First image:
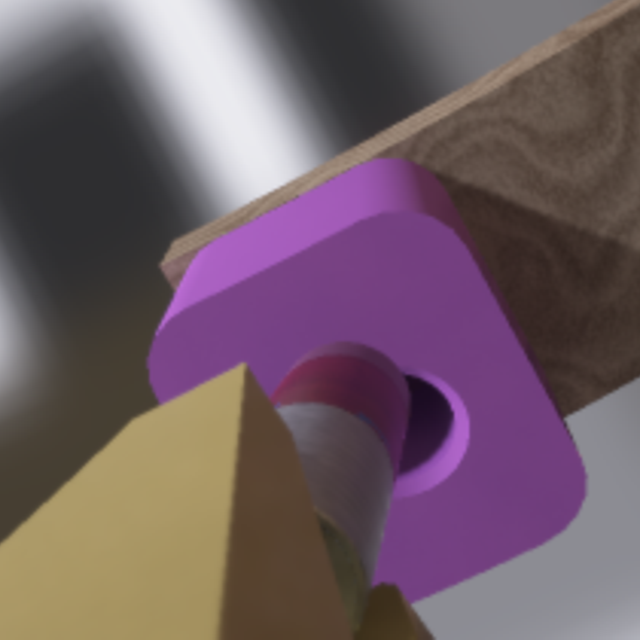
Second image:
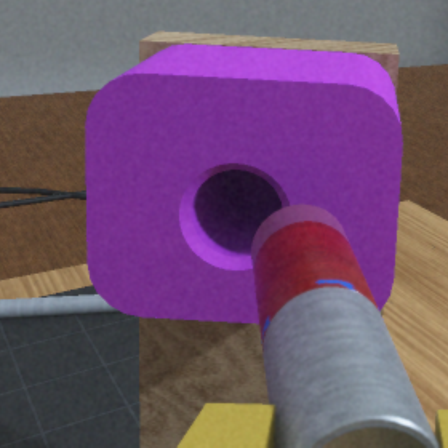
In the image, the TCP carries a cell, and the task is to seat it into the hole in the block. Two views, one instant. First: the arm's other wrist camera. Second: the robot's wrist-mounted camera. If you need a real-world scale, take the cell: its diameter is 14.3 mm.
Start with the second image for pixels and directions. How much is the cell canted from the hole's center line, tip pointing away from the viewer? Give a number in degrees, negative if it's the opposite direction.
4
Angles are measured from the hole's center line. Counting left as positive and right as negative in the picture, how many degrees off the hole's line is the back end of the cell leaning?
-11°
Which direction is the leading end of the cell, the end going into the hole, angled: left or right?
left
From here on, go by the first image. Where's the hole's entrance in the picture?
(393, 434)
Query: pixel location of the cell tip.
(345, 402)
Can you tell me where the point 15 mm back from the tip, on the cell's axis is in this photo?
(327, 442)
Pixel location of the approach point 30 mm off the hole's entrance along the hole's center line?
(403, 565)
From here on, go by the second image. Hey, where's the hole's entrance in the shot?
(235, 217)
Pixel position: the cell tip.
(299, 249)
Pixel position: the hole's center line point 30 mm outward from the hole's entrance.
(194, 309)
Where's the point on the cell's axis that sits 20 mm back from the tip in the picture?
(317, 316)
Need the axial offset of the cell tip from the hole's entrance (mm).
11.8
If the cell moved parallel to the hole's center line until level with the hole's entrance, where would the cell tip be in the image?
(305, 218)
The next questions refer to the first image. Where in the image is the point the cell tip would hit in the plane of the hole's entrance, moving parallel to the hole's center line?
(346, 362)
